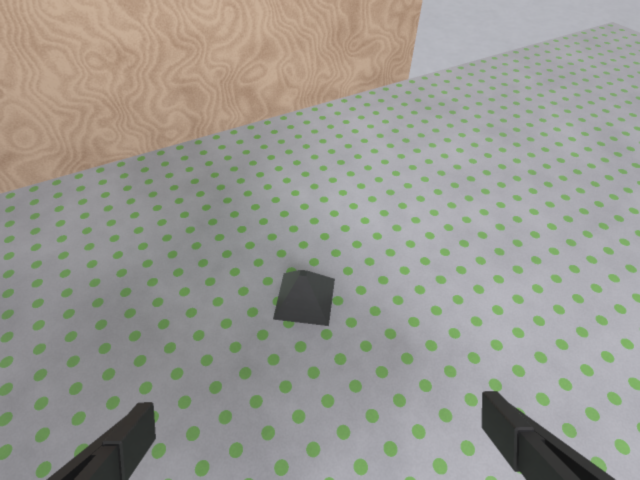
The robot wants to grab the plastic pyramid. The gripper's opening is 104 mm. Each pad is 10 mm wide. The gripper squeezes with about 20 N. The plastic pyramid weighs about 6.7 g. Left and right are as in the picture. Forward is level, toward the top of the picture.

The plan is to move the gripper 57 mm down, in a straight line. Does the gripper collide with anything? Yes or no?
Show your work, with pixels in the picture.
Path of the gripper's tip: (319, 414) to (320, 451)
Height above the table: 46 mm to -11 mm
After 42 mm, a finger hits the table at (189, 463).
Answer: Yes

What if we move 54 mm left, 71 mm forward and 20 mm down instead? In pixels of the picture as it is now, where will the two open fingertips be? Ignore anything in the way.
(97, 271) and (314, 265)

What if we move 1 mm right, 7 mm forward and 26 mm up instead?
(135, 367) and (509, 356)
